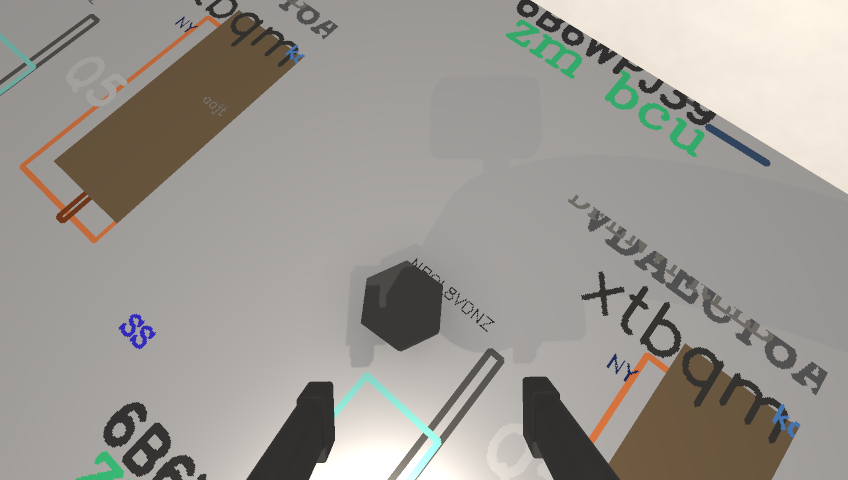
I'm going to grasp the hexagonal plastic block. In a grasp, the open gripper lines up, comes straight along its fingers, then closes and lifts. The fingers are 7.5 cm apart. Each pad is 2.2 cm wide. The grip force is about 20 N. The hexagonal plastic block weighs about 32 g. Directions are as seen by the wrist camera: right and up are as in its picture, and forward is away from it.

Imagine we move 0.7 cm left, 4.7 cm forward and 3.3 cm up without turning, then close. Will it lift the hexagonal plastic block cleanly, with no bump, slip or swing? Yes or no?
Yes

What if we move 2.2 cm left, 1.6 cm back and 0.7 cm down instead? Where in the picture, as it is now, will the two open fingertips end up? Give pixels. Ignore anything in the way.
[264, 450] and [473, 446]

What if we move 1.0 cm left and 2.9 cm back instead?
[282, 449] and [512, 444]

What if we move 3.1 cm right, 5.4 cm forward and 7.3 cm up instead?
[416, 230] and [556, 227]

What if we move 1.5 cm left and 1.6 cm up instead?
[298, 372] and [486, 367]

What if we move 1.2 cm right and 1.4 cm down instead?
[363, 447] and [551, 443]

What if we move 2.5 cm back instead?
[317, 444] and [541, 439]

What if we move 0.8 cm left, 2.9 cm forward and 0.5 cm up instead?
[331, 373] and [490, 369]
